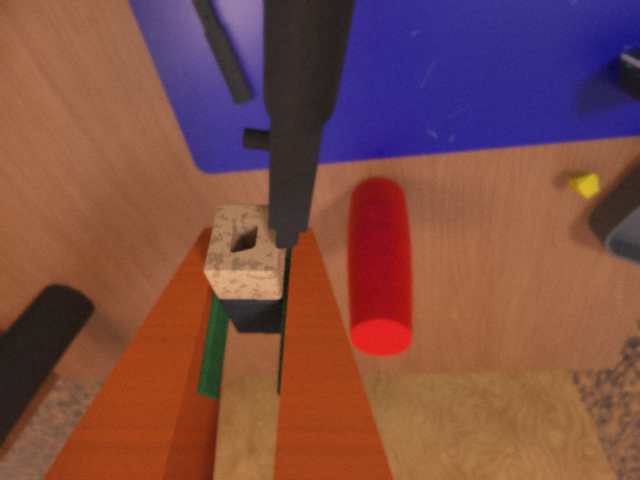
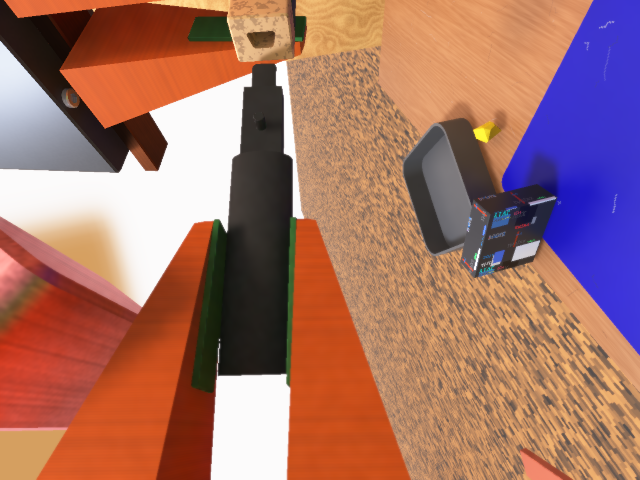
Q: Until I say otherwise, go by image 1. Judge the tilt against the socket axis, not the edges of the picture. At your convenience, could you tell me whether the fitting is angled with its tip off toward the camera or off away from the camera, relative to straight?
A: Away

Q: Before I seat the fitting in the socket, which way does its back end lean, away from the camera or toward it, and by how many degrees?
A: Toward the camera, by 2 degrees.

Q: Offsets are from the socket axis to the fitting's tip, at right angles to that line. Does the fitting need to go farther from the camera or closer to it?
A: Farther from the camera, by 2.3 mm.

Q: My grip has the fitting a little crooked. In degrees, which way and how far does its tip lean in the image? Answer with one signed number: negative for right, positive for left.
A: 8°

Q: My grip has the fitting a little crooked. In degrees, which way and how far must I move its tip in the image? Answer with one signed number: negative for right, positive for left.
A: -8°

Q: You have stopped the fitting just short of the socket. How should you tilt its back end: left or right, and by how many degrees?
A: Left, 8°

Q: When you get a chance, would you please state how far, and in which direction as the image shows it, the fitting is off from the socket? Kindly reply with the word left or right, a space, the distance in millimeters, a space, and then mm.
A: right 6.2 mm
